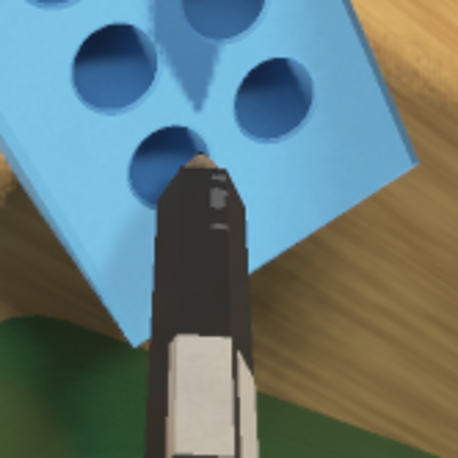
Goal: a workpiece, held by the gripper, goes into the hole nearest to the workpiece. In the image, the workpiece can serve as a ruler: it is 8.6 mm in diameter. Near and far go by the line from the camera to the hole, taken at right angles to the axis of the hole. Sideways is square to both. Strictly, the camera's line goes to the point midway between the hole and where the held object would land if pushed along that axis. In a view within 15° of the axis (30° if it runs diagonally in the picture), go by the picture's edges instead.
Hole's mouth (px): (171, 167)
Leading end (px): (201, 155)
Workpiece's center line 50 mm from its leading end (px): (201, 400)
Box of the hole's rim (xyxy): [131, 127, 211, 207]
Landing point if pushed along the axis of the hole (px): (186, 138)
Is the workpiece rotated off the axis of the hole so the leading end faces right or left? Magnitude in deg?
Right, 15 deg
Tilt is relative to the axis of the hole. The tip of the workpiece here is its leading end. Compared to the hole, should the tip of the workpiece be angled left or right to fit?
Left.
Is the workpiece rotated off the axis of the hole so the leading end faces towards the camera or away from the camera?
Away
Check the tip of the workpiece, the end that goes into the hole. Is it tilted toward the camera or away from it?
Away from it
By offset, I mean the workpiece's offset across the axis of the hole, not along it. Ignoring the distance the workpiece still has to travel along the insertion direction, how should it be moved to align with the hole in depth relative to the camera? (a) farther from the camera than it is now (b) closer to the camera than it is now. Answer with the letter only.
a
